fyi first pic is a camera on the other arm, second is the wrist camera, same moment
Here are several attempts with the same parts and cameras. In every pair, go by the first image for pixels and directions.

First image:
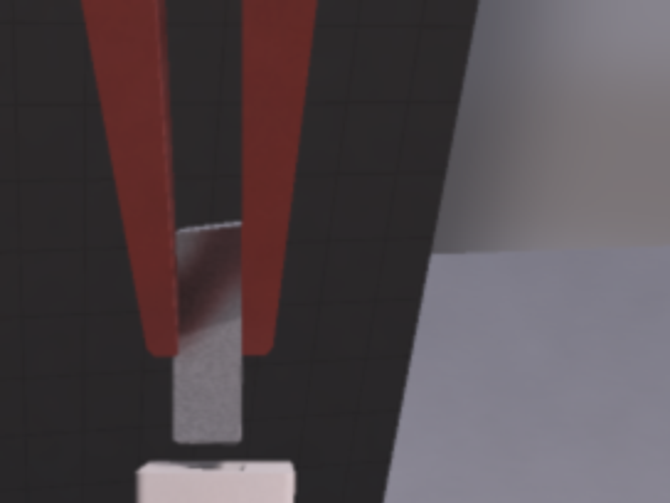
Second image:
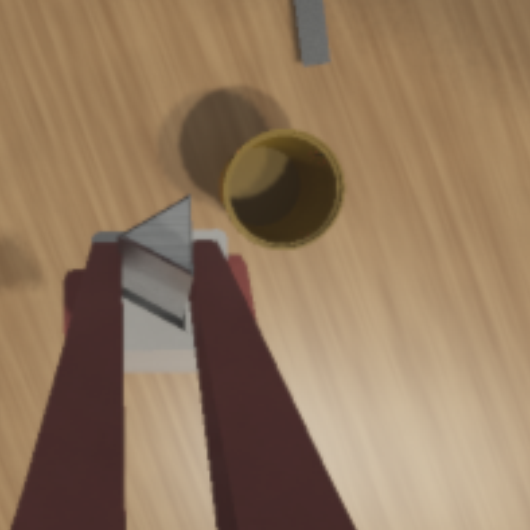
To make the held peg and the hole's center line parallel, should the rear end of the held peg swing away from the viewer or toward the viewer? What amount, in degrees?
0.0°

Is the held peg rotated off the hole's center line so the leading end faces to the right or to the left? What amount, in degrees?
0.0°

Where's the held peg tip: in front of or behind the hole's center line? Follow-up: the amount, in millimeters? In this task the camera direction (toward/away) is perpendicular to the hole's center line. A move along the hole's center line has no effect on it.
0.0 mm

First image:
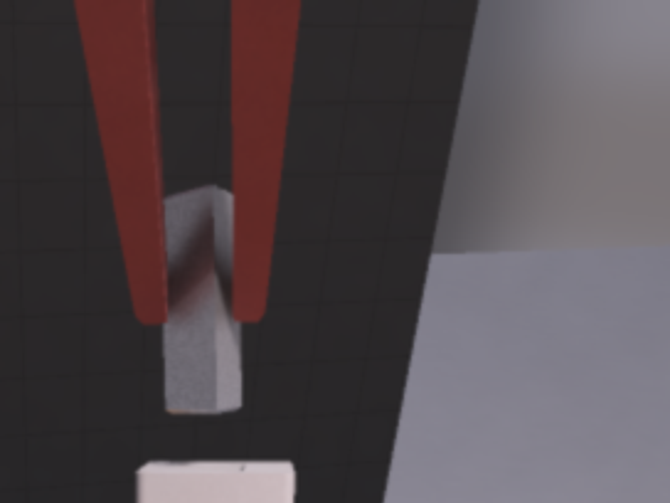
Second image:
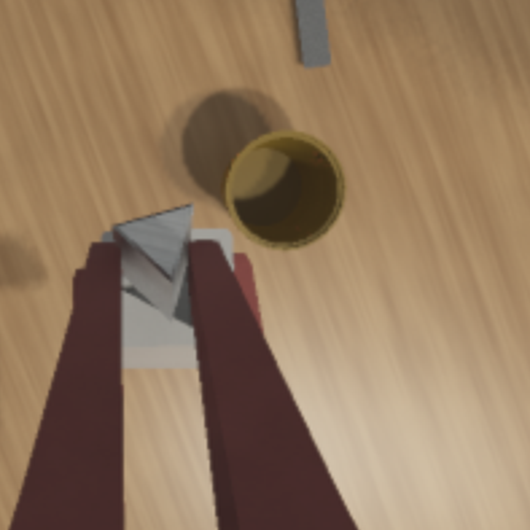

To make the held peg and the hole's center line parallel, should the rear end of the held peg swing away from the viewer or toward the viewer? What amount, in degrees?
0.8° away

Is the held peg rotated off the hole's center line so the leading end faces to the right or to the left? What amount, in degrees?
2.0° right

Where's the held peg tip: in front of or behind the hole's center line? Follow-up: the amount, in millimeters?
1.1 mm in front

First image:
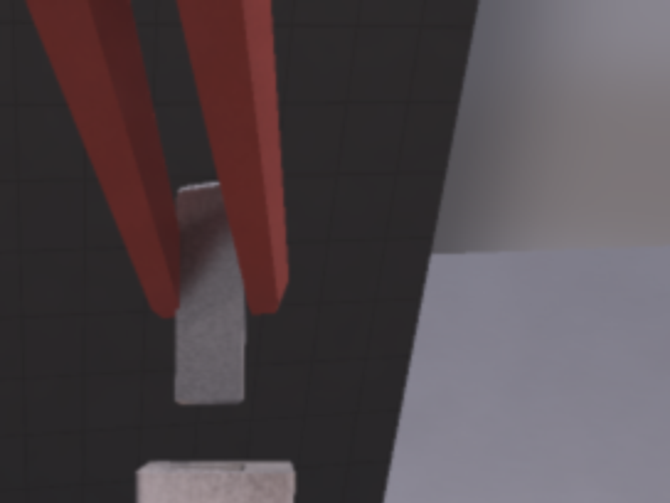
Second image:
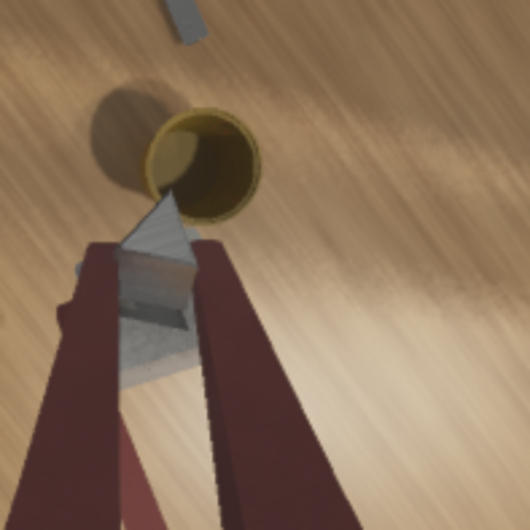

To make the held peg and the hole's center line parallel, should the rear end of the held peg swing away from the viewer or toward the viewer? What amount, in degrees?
0.0°

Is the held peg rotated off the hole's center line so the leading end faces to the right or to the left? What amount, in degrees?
0.0°

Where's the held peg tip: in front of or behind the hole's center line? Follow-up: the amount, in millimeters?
0.3 mm behind

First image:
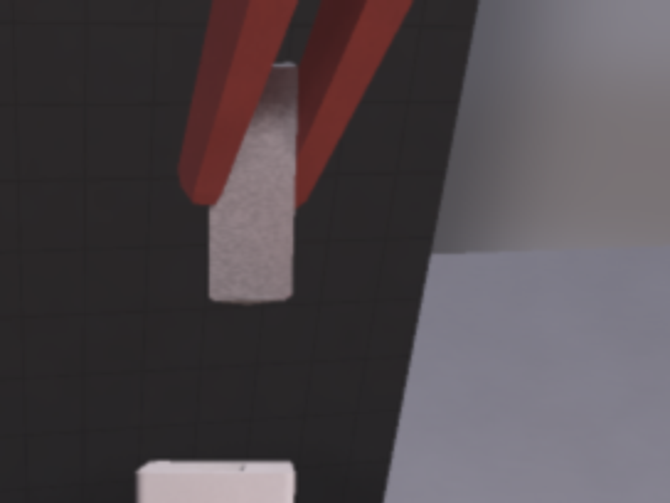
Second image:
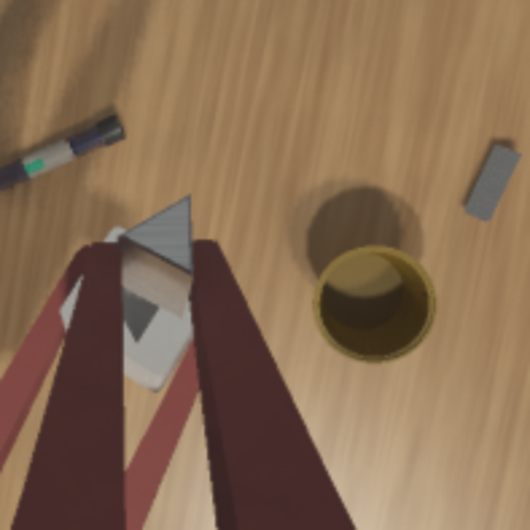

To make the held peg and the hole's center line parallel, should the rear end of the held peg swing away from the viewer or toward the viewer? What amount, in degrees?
0.0°

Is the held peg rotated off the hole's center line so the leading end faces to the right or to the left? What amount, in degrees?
0.0°

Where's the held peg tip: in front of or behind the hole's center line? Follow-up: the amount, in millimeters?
0.5 mm in front

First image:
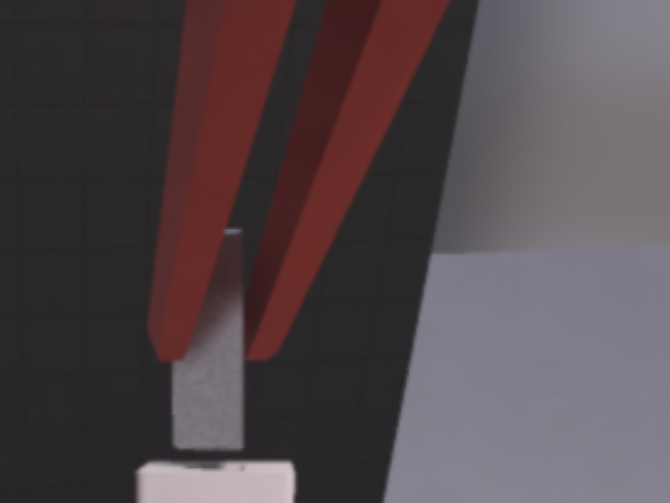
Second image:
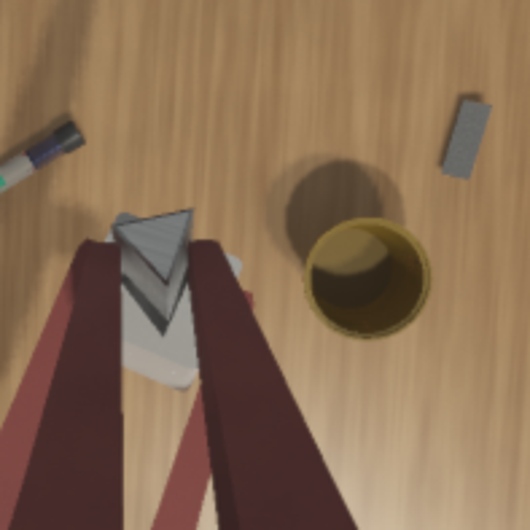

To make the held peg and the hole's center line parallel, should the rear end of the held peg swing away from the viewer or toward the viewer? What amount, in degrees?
4.1° away

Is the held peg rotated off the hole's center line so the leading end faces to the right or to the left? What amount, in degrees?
1.3° right

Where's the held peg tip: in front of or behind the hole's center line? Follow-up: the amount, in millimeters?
0.6 mm behind

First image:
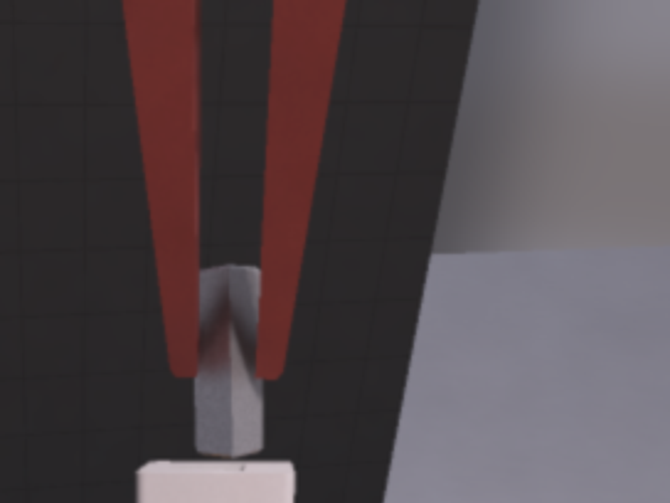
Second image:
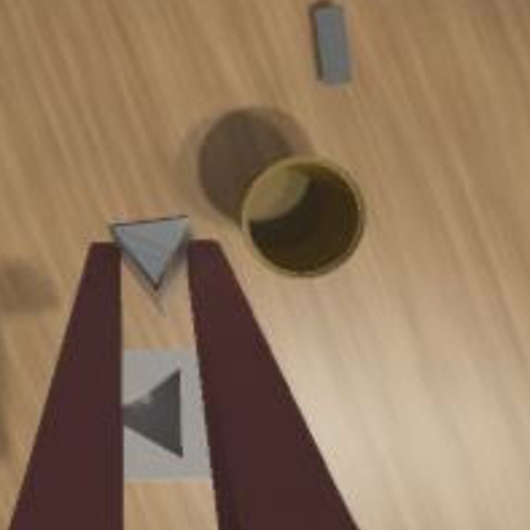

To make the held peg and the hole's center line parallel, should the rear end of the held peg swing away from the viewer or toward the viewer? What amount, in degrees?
2.1° away

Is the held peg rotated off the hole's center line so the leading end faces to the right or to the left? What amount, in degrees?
2.3° right

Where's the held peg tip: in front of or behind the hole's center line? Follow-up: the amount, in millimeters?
20.2 mm behind
